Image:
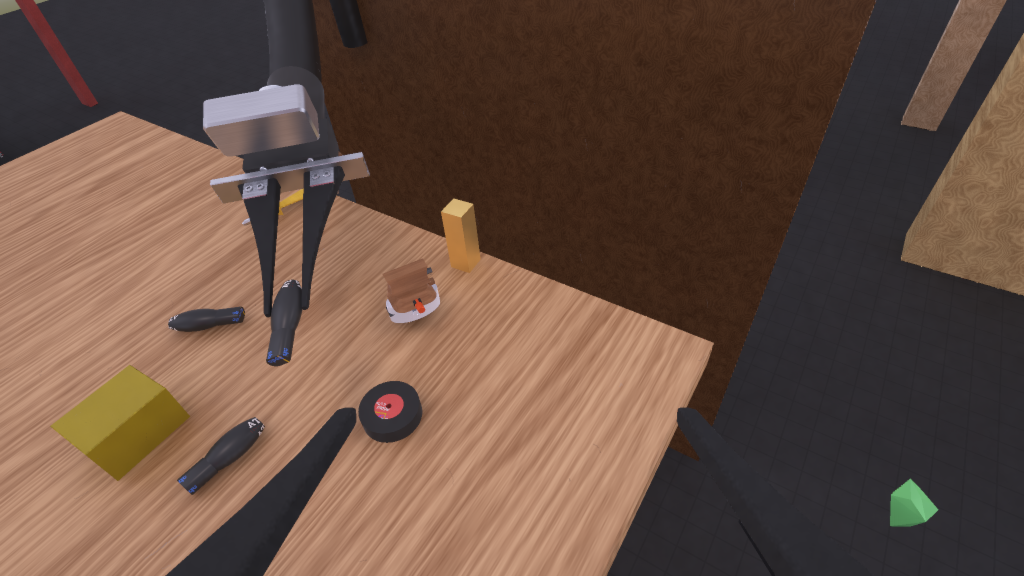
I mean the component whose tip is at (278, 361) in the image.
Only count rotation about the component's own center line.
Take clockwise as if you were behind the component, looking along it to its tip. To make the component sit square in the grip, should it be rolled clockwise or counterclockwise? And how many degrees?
Counterclockwise, 24°
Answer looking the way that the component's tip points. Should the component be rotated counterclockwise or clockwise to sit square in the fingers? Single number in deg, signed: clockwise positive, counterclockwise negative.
-24
